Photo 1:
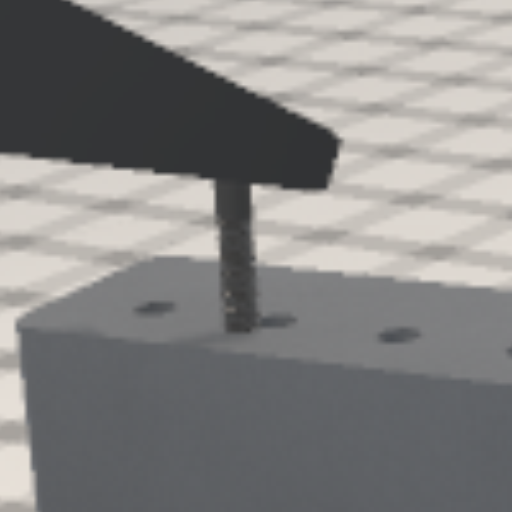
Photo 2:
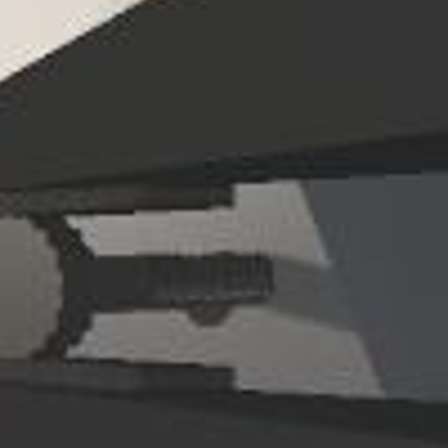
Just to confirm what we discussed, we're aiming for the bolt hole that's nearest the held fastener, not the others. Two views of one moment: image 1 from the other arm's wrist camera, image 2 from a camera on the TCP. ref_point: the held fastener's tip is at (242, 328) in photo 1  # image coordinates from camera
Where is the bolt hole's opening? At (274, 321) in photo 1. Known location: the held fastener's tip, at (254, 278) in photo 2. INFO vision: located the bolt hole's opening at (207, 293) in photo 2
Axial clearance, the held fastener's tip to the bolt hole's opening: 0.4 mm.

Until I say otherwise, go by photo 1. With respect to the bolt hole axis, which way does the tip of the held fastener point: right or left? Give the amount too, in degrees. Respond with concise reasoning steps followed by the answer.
Tip at (242, 328)
10 mm back along its center line: (233, 204)
If it were straight, that would be at (230, 205)
The difference has a component of 3.2 px right
At about 12.84 px/mm, that's 3.2 / 12.84 = 0.2 mm
Its tail end leans asin(0.2 / 10) = 1° that way, so its tip points left
Final answer: left, 1°
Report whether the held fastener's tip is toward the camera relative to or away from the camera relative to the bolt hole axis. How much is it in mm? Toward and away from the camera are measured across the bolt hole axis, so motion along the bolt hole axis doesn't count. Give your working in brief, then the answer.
Photo 1: tip at (242, 328), bolt hole at (274, 321)
Photo 2: tip at (254, 278), bolt hole at (207, 293)
Let g be the gap along the axis, d the offset away from photo 1's camera, and s the offset to the right in photo 1
s ≈ -2.6 mm
In photo 1 it looks -0.3 mm out along the axis: 0.96 g + 0.29 d = -0.3
In photo 2 it looks -0.7 mm across the axis (down is positive): 0.88 d - 0.48 s = -0.7
Solving: g = 0.4 mm, d = -2.2 mm
Final answer: toward, 2.2 mm
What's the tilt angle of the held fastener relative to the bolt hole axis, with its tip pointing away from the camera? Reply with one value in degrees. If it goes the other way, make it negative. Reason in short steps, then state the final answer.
If it were straight, the held fastener would be seen about 73° from end-on
It's seen about 76° from end-on
Its tail end leans 76 - 73 = 3° away from the camera, so its tip points toward the camera
Final answer: -3
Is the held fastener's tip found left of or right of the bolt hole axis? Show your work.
Tip at (242, 328), bolt hole at (274, 321)
Gap along the axis ≈ 0.4 mm
Pushed straight in, it lands at (242, 333)
Its miss has a component of 32.5 px left
Scale that way ≈ 12.68 px/mm
Offset = 32.5 / 12.68 = 2.6 mm
Final answer: left
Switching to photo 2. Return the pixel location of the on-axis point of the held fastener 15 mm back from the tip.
(51, 286)
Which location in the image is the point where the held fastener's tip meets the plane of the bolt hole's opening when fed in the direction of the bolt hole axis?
(260, 278)
